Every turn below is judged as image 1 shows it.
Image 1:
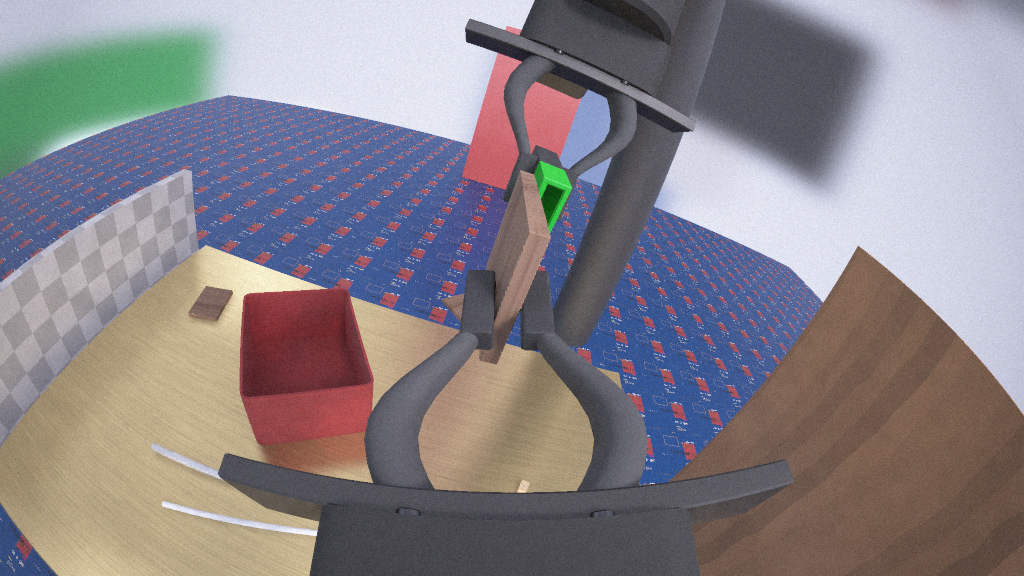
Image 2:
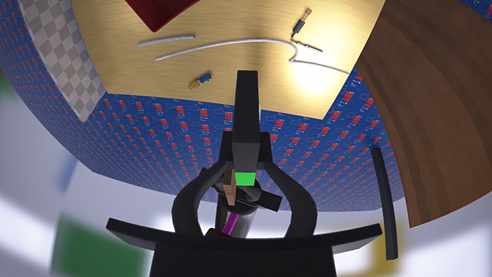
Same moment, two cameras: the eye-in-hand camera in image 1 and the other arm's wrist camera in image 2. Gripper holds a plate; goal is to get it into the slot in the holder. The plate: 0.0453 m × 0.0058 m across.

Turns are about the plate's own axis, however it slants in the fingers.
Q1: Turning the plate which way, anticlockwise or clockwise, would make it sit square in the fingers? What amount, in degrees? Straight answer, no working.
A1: Anticlockwise, 18°
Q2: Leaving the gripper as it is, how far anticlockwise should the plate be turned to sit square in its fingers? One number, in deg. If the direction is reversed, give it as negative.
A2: +18
